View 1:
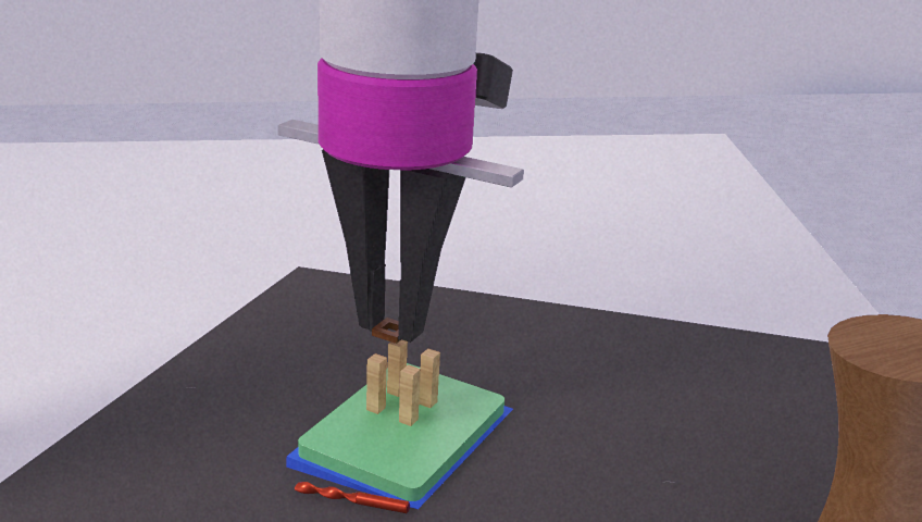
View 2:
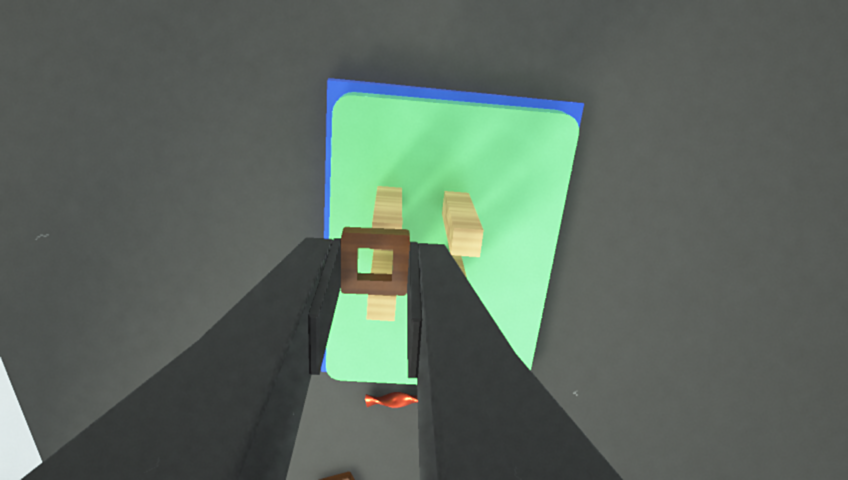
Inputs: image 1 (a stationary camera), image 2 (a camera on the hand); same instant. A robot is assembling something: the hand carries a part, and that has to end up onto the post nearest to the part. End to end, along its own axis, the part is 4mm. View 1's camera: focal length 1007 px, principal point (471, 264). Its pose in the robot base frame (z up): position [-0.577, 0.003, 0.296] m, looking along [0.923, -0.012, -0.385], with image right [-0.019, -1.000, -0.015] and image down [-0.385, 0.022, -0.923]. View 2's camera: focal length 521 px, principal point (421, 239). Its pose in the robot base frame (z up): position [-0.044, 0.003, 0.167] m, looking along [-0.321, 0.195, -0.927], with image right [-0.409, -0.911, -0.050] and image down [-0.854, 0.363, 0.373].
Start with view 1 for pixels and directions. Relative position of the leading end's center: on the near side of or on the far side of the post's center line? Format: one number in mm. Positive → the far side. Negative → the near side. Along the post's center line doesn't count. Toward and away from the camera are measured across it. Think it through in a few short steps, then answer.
View 1: leading end at (391, 333), post at (398, 342)
View 2: leading end at (375, 257), post at (386, 236)
Let g be the gap along the axis, d the offset away from view 1's camera, and s the offset to the right in view 1
s ≈ -3.6 mm
In view 1 it looks 4.6 mm out along the axis: 0.87 g + 0.49 d = 4.6
In view 2 it looks 5.3 mm out along the axis: 0.38 g - 0.79 d - 0.48 s = 5.3
Solving: g = 6.2 mm, d = -1.6 mm
Final answer: -1.6
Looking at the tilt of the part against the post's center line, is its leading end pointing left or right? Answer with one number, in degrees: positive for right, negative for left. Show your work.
Leading end at (391, 333)
10 mm back along its center line: (392, 317)
If it were straight, that would be at (392, 317)
The difference has a component of 0.1 px right
At about 1.86 px/mm, that's 0.1 / 1.86 = 0.1 mm
Its back end leans asin(0.1 / 10) = 1° that way, so its leading end points left
Final answer: -1
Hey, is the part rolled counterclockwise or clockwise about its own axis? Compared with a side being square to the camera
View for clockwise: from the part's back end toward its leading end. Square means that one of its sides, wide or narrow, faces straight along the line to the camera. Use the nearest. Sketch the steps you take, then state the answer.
Across its leading end, its midline runs from (379, 329) to (404, 337)
Square to the camera, that would run from (376, 333) to (406, 334)
So it's rolled about 30° clockwise
Final answer: clockwise
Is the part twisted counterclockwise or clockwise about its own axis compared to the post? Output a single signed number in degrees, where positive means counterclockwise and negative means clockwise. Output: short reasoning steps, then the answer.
Across its leading end, its midline runs from (379, 329) to (404, 337)
Matched to the post, that would run from (379, 329) to (404, 338)
So it's rolled about 1° counterclockwise
Final answer: 1
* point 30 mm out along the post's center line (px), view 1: (399, 293)
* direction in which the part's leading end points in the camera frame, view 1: [-0.07, 0.90, 0.42]
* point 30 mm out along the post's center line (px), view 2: (382, 292)
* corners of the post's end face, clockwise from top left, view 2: (372, 221), (402, 224), (400, 251), (370, 249)
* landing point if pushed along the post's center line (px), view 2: (376, 247)
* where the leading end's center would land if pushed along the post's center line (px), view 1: (391, 343)
